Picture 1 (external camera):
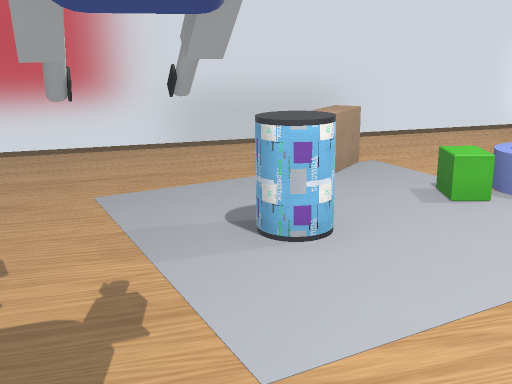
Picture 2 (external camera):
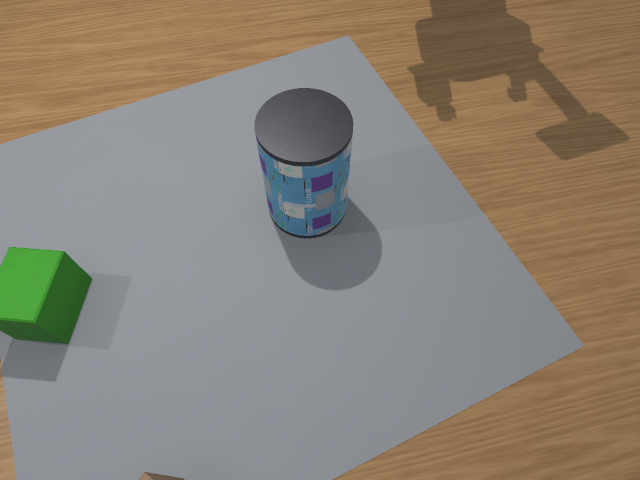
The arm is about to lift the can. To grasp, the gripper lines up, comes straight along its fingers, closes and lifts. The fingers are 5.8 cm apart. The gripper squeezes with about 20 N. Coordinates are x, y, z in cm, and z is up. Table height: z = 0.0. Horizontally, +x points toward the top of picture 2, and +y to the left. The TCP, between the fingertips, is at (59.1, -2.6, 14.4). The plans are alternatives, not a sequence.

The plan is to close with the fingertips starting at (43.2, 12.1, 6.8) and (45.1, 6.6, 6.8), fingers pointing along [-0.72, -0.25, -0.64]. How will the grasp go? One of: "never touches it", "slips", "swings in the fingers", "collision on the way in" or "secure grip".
collision on the way in

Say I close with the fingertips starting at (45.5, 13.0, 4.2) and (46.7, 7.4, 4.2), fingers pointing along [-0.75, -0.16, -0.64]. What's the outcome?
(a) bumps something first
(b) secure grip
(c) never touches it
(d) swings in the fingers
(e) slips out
a

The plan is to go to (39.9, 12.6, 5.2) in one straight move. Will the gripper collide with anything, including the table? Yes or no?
Yes
